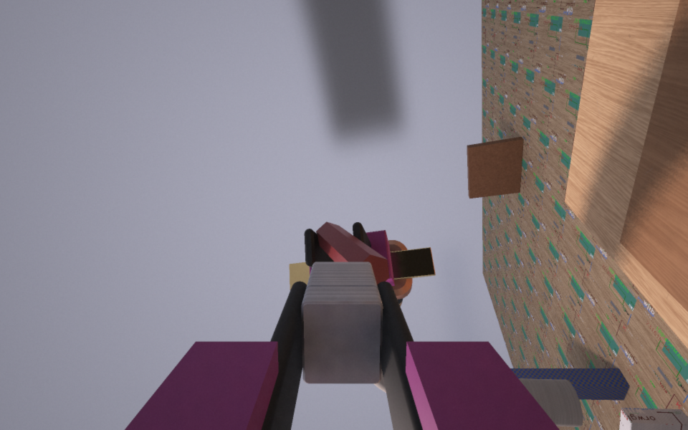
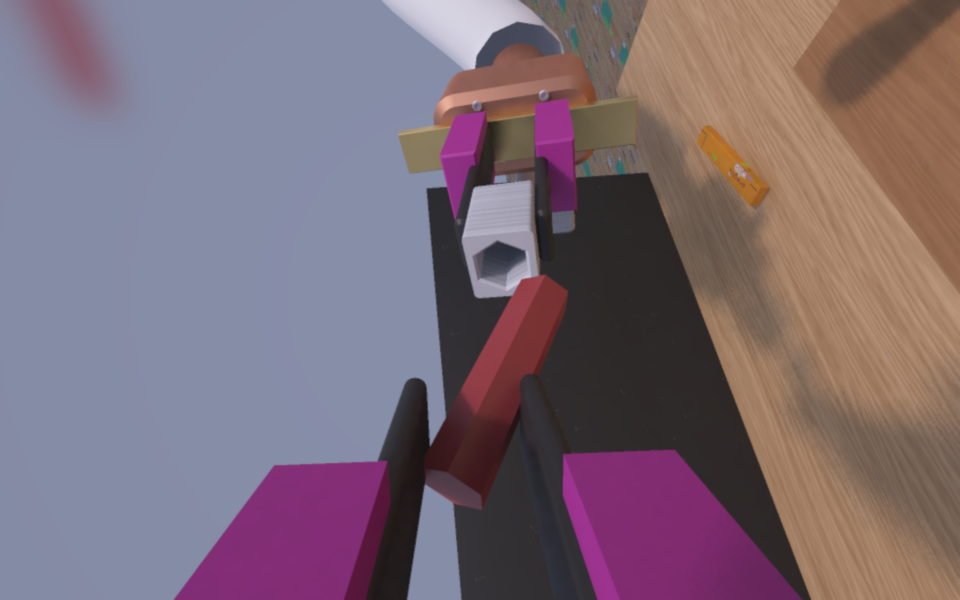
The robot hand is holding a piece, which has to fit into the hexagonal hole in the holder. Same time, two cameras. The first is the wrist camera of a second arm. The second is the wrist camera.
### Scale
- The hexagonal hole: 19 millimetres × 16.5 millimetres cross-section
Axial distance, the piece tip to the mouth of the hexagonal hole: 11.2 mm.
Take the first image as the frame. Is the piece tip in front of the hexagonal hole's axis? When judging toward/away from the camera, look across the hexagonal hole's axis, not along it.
yes
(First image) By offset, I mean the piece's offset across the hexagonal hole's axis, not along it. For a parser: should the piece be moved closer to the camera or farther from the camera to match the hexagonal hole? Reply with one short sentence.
It should be moved farther from the camera.
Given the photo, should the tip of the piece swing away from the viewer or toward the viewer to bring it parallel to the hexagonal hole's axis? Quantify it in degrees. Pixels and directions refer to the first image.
5 deg toward
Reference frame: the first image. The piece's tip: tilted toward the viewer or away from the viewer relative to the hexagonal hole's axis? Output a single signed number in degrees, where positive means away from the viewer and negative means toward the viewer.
5
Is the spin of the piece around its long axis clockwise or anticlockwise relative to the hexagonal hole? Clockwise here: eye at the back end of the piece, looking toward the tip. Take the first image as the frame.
clockwise
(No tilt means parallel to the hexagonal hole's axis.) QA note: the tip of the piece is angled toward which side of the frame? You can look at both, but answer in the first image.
Right
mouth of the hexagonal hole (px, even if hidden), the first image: [342, 293]
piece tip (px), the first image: [372, 273]
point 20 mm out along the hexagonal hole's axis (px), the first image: [342, 274]
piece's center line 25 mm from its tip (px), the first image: [351, 254]
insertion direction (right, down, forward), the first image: [0.00, 0.16, -0.99]
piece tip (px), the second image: [543, 294]
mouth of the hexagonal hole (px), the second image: [502, 266]
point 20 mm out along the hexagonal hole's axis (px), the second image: [498, 306]
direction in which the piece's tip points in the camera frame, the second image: [0.41, -0.66, 0.63]
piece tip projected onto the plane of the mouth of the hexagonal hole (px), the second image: [542, 272]
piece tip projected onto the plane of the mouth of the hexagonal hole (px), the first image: [375, 283]
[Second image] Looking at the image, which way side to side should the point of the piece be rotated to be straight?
Left
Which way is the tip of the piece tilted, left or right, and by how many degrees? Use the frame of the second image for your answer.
Right, 19 degrees
